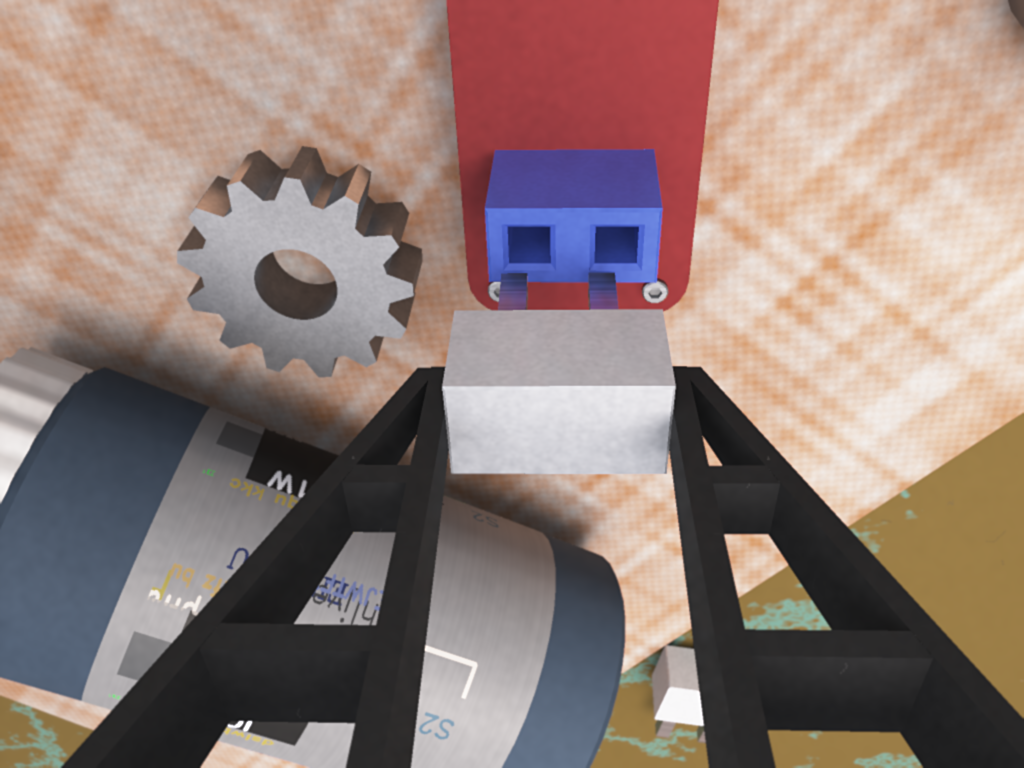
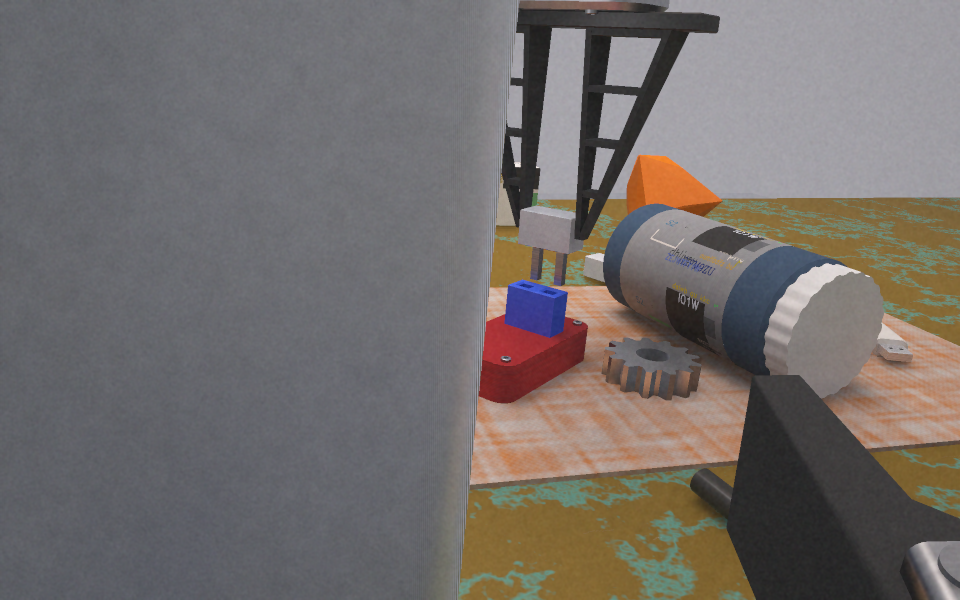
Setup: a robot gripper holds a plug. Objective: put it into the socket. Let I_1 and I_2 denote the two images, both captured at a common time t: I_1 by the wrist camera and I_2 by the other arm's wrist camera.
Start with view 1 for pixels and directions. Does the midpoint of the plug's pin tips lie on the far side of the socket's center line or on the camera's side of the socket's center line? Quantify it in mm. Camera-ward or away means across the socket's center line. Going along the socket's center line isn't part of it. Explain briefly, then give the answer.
View 1: tip at (557, 284), socket at (572, 247)
View 2: tip at (547, 281), socket at (537, 288)
Let g be the gap along the axis, d the offset away from view 1's camera, and s the offset to the right in view 1
s ≈ -1.9 mm
In view 1 it looks 5.0 mm out along the axis: 0.51 g + 0.86 d + 0.01 s = 5.0
In view 2 it looks 3.3 mm out along the axis: 0.96 g + 0.25 d + 0.15 s = 3.3
Solving: g = 2.6 mm, d = 4.3 mm
Answer: Far side, 4.3 mm

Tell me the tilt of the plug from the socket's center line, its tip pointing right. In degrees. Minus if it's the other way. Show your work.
Tip at (557, 284)
30 mm back along its center line: (558, 426)
If it were straight, that would be at (552, 429)
The difference has a component of 6.0 px right
At about 8.88 px/mm, that's 6.0 / 8.88 = 0.7 mm
Its rear end leans asin(0.7 / 30) = 1° that way, so its tip points left
Answer: -1

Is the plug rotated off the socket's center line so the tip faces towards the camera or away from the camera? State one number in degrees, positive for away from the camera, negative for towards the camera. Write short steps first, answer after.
If it were straight, the plug would be seen about 33° from end-on
It's seen about 32° from end-on
Its rear end leans 33 - 32 = 1° towards the camera, so its tip points away from the camera
Answer: 1

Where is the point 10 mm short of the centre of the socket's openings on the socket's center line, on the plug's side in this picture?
(571, 287)

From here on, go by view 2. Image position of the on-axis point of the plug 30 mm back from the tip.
(552, 214)

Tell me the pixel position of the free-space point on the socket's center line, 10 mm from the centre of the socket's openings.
(540, 266)

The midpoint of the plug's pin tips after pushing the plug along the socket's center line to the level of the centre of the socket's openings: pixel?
(546, 287)

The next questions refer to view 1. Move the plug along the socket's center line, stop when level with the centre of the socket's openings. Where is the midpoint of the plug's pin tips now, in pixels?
(558, 273)

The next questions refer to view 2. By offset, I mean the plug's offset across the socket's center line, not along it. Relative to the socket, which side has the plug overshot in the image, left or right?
Right
